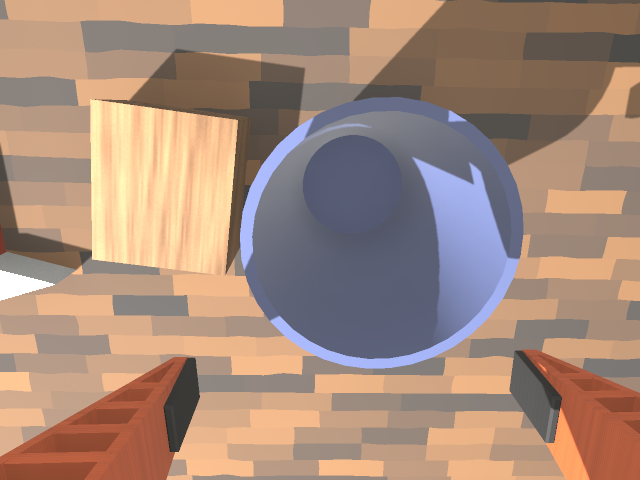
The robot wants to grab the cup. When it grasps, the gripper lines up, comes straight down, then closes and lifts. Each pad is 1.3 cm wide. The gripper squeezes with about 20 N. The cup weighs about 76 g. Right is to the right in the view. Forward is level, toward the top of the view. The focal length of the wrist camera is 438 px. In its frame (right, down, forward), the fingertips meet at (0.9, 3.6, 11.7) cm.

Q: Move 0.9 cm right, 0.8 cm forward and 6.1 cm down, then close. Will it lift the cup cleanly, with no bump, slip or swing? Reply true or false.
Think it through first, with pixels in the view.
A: Open fingertips: (258, 268) and (470, 264)
Their height above the table: 5.9 cm
Way in: clear.
The fingers overlap it by 4.3 cm from their tips.
Width at the pads: 7.3 cm
Once gripped, the pads press on it about 10° from head-on.
Weight: about 76 g
Center of mass: (362, 205), 2.3 cm horizontally from the middle of where it's gripped
The pads can hold that.
Answer: true
